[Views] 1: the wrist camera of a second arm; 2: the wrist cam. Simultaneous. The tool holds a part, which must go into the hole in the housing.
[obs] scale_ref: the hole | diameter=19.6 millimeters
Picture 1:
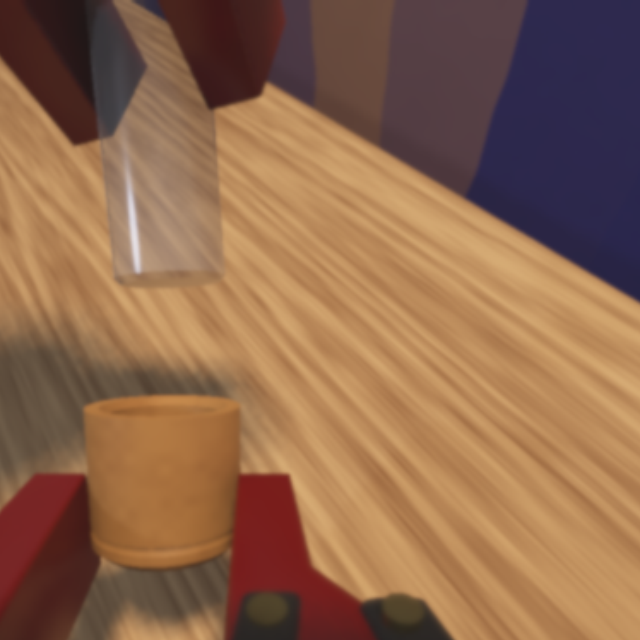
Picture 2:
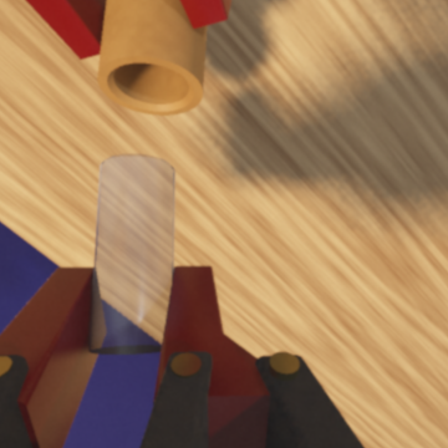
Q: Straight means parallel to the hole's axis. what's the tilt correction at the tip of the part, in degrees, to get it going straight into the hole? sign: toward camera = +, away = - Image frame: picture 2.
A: +1.7°

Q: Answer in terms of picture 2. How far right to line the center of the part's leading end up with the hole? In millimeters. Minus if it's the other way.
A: 1.5

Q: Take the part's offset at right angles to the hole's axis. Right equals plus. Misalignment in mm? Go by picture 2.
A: -1.5 mm

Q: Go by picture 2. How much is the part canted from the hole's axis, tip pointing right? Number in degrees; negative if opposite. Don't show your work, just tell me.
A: -3.1

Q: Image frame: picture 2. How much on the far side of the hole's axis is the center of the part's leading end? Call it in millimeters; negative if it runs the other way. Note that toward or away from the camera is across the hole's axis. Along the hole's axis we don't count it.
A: 1.1

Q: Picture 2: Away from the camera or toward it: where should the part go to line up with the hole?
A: Toward it
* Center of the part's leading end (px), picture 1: (171, 283)
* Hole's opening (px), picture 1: (164, 405)
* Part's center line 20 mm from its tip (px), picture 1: (160, 158)
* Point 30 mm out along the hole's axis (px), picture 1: (158, 229)
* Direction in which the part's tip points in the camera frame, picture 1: [0.06, 0.98, 0.17]
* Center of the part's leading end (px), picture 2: (138, 166)
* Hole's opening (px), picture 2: (151, 89)
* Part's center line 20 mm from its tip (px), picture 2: (135, 244)
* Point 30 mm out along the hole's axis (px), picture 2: (141, 200)
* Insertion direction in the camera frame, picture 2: [0.05, -0.98, 0.19]
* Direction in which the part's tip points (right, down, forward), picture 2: [-0.01, -0.98, 0.21]
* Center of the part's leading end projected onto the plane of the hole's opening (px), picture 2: (145, 91)
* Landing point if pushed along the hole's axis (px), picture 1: (174, 405)

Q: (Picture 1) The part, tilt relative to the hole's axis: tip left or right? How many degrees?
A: 3.3° right

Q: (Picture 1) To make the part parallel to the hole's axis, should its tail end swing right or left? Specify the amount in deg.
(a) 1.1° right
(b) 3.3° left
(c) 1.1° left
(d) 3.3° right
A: d
